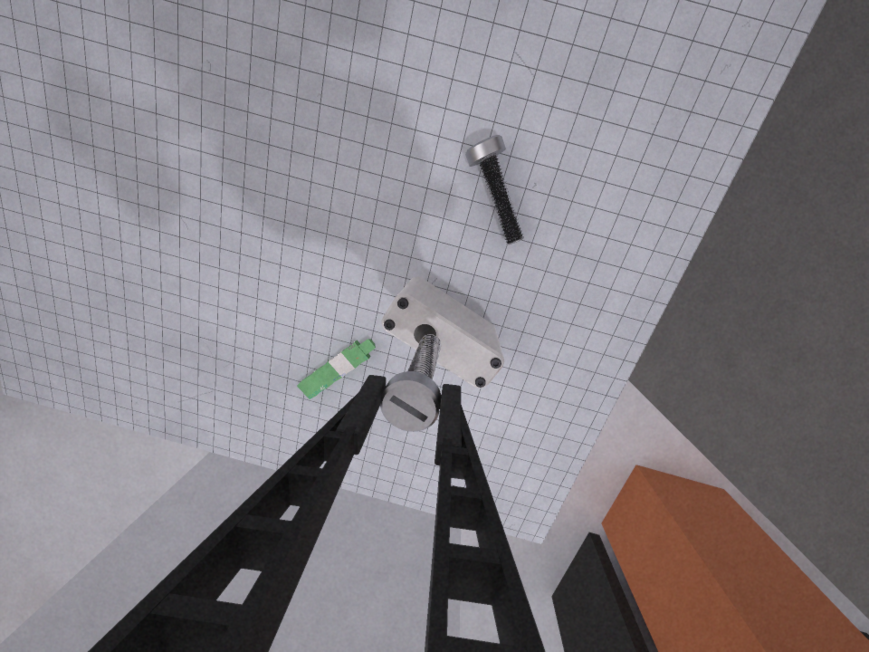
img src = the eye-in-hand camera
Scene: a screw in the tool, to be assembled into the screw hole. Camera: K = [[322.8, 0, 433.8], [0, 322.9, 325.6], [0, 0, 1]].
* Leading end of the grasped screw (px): (430, 343)
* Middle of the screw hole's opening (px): (425, 334)
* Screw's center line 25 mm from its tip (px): (423, 364)
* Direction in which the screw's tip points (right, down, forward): [0.13, -0.35, 0.93]
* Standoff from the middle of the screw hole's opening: 7.8 mm
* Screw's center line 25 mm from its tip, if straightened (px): (425, 363)
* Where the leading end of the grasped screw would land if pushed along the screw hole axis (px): (432, 338)
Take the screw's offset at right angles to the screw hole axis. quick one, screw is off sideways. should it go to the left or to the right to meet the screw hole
to the left
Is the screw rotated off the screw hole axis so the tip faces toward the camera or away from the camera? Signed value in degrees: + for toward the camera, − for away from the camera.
3
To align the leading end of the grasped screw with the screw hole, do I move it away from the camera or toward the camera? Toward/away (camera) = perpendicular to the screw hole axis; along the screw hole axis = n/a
Toward
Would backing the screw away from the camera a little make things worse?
Yes
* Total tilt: 3°
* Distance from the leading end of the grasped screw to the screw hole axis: 4.6 mm
